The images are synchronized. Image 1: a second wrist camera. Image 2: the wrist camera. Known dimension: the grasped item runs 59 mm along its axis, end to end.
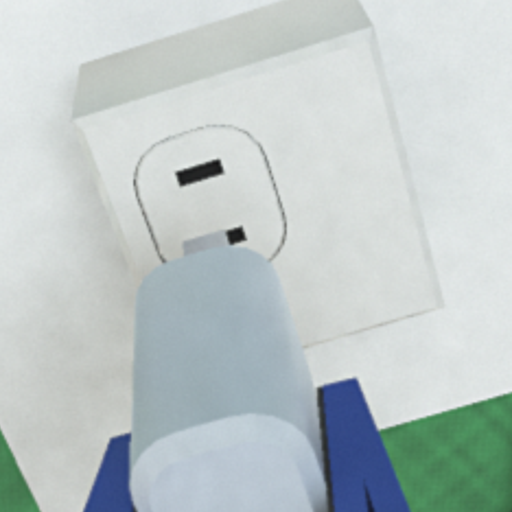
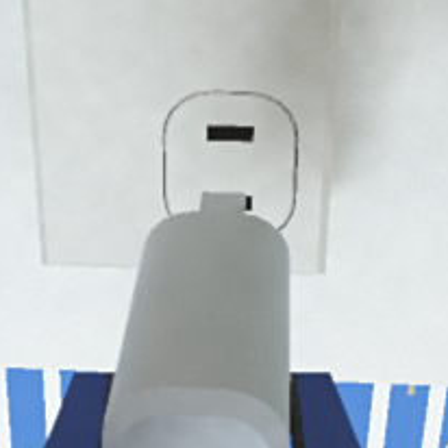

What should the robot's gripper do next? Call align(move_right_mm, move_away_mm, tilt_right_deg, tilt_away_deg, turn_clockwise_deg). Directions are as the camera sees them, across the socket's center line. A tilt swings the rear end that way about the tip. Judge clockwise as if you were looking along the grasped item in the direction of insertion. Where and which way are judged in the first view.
align(0.2, -0.5, 0, 0, 0)

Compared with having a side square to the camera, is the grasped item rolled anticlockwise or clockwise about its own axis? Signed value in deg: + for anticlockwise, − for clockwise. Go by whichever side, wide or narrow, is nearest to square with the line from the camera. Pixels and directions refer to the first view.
12
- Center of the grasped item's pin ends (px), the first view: (218, 275)
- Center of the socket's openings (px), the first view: (211, 206)
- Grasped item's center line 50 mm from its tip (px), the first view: (240, 488)
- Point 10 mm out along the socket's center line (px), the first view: (214, 233)
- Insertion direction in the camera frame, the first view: [-0.07, -0.46, 0.89]
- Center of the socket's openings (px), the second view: (229, 168)
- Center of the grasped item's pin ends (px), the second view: (223, 234)
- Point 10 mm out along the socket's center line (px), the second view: (226, 196)
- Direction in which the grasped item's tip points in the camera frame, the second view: [0.07, -0.48, 0.87]
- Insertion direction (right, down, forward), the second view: [0.07, -0.48, 0.88]
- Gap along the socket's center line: 22.8 mm
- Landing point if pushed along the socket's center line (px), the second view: (231, 166)
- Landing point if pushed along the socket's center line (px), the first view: (210, 209)
